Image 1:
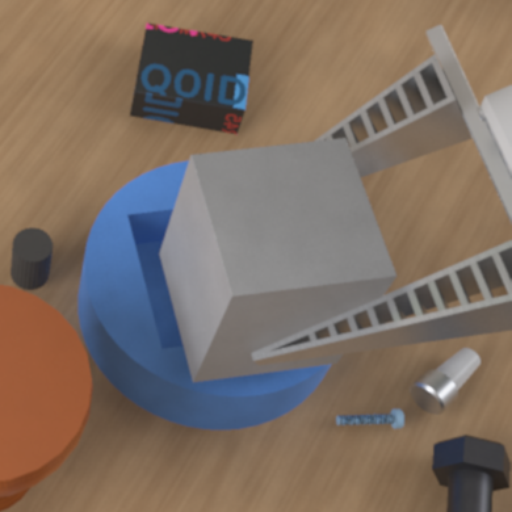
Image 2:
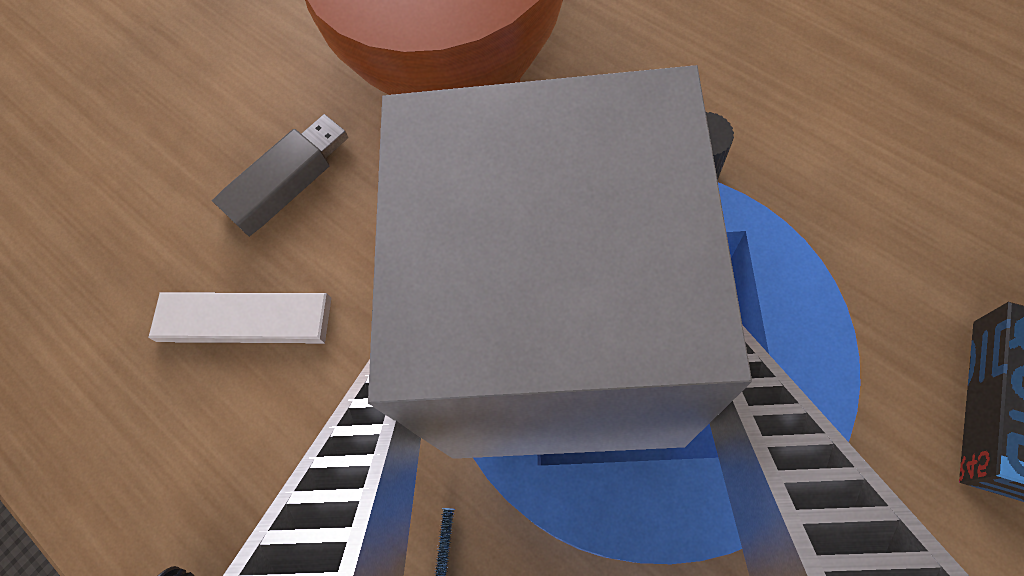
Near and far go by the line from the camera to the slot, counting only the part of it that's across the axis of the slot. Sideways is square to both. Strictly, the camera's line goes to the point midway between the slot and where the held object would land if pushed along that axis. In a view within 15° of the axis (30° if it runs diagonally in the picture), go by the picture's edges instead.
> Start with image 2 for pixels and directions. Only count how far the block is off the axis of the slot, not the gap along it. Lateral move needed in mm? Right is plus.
22.0 mm
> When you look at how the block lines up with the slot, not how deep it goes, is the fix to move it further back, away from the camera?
Yes
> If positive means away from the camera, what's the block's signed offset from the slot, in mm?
-7.4 mm
